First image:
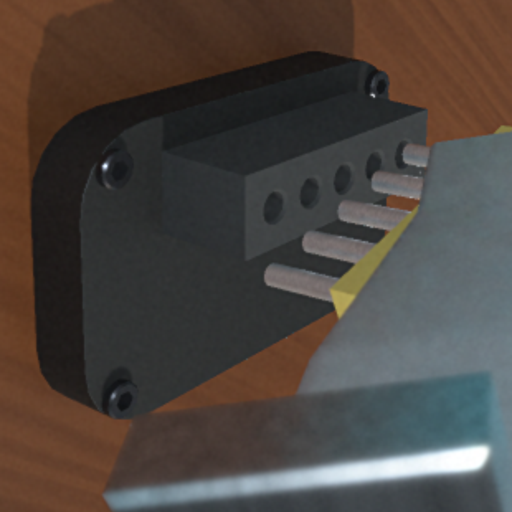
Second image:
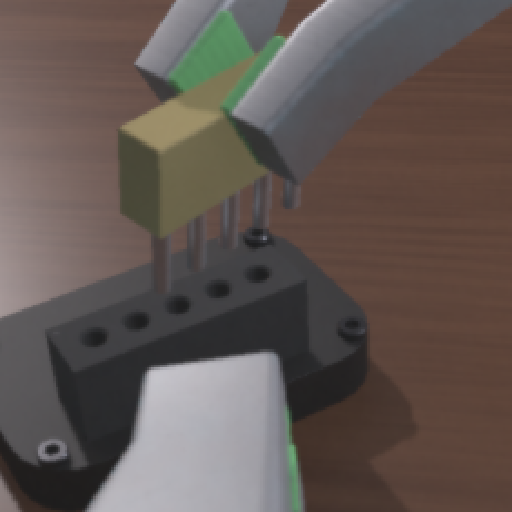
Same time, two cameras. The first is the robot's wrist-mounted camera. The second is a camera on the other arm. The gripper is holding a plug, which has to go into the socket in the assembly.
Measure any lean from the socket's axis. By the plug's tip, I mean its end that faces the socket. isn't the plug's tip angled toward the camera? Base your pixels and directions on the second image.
no

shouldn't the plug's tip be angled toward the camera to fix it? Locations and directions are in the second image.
yes

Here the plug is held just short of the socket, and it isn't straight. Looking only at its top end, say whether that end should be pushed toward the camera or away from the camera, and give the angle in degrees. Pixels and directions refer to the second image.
Away from the camera, 4°

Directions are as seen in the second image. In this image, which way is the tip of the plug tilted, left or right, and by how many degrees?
Left, 5 degrees

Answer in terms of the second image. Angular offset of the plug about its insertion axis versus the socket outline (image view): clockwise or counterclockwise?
counterclockwise

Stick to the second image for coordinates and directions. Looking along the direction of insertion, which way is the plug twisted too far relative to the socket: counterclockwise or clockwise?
counterclockwise

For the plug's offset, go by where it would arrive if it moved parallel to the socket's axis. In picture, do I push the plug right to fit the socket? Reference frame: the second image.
No

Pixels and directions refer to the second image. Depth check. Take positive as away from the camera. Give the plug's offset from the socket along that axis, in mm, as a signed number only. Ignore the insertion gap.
+4

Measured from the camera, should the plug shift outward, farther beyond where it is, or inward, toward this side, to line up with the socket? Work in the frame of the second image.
Inward

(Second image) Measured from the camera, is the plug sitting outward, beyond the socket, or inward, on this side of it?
Outward
